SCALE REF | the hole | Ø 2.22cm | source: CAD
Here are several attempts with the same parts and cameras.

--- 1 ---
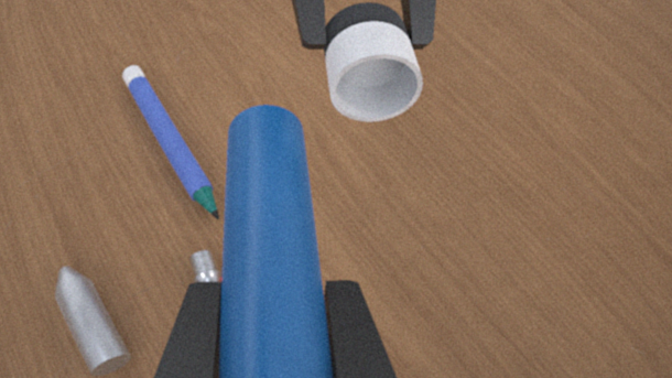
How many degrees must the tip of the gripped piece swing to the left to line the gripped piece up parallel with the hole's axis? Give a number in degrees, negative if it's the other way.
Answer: -2.5
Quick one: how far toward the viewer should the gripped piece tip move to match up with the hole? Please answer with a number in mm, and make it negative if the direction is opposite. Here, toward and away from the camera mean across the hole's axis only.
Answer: 8.3
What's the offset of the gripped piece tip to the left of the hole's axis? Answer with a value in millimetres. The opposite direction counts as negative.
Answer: 31.1
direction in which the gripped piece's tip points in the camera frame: [-0.04, -0.61, 0.79]

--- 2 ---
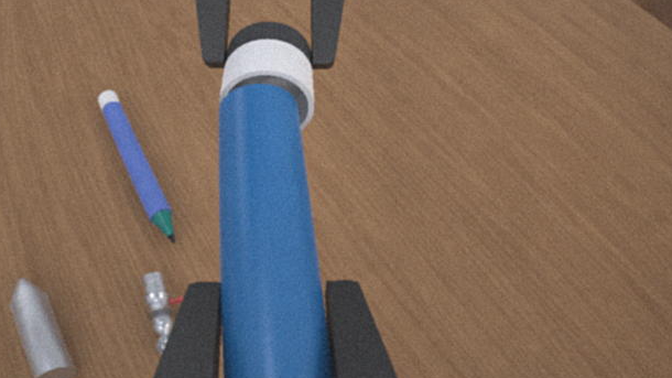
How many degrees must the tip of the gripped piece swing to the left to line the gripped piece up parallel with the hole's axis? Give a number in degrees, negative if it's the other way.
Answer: -5.9
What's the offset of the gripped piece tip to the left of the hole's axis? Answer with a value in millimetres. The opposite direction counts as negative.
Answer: 2.1
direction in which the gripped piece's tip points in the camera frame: [-0.07, -0.74, 0.67]

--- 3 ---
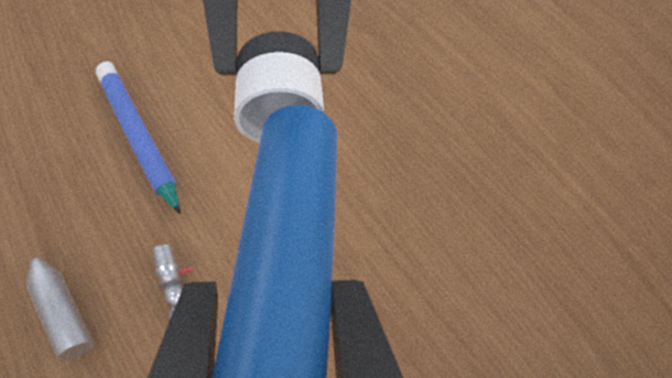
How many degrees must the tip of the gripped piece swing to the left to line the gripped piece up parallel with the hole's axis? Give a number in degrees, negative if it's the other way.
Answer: 6.5
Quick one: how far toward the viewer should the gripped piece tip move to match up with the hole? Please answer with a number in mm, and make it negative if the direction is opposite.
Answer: 1.3
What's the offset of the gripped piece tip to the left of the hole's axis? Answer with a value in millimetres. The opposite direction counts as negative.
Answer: -5.4
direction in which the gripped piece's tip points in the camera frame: [0.12, -0.61, 0.78]
